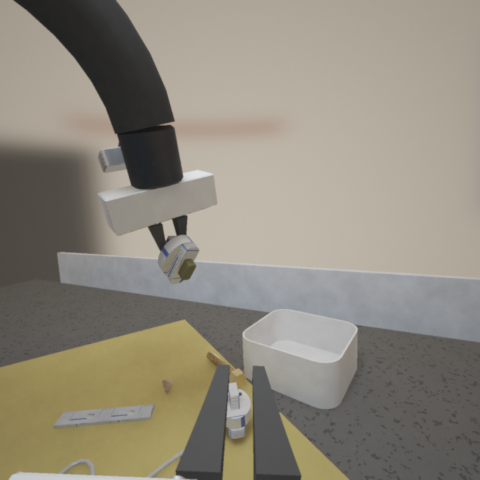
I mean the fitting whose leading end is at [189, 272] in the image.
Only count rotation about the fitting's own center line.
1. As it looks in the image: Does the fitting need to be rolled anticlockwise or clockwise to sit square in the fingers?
anticlockwise
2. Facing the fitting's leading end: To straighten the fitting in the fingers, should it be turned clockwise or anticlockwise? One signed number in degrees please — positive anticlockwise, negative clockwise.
26.1
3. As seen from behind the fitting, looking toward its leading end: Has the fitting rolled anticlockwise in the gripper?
yes
